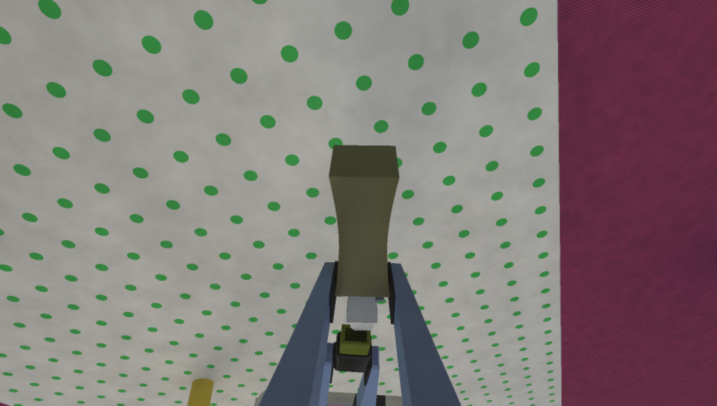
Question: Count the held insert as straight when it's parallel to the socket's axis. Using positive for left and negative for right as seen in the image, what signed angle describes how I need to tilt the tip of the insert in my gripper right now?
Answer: 7.2°

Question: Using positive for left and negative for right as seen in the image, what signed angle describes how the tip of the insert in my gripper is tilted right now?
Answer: -7.2°

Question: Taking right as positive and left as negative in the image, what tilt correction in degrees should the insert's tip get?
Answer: -7.2°

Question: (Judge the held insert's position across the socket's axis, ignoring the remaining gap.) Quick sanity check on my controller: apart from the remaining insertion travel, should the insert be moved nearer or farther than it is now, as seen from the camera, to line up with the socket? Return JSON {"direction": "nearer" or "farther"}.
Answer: {"direction": "farther"}

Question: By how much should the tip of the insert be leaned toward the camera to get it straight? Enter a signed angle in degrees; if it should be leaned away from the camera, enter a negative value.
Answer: -7.6°

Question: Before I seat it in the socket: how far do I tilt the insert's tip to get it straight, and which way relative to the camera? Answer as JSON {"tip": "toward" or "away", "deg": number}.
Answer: {"tip": "away", "deg": 7.6}

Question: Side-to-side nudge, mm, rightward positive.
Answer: -1.5 mm
